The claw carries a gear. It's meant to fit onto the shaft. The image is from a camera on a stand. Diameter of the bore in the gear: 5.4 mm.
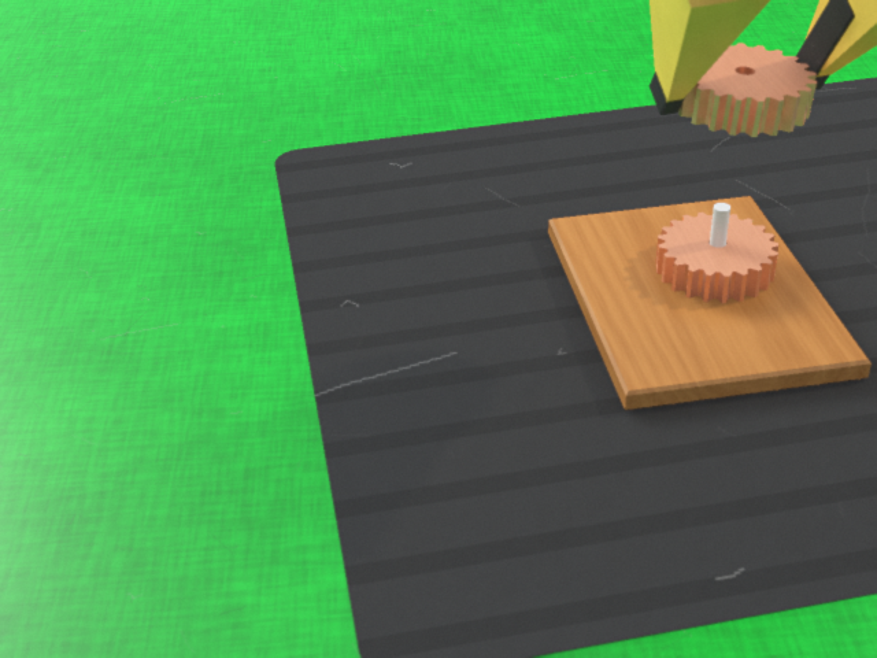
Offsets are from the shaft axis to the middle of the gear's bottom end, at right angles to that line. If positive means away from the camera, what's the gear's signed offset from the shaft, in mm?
-20.8 mm
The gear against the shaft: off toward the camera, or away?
toward the camera
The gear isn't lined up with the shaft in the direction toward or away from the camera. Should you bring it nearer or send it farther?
Farther
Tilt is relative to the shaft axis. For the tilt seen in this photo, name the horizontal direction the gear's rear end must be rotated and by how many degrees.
Left, 3.0°
